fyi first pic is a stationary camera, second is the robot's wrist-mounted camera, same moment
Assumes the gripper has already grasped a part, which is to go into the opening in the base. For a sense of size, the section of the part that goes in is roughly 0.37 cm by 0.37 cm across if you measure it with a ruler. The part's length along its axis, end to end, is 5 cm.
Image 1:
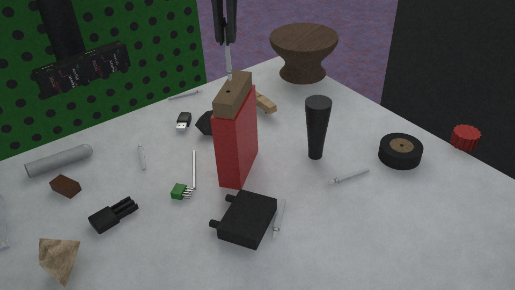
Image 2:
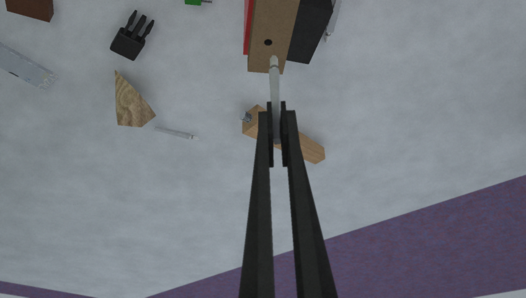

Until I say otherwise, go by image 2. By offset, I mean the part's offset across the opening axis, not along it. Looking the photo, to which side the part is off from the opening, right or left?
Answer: Right

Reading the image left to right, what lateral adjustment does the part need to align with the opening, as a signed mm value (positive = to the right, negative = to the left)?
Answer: -2.5 mm

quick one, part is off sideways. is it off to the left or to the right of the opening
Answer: to the right
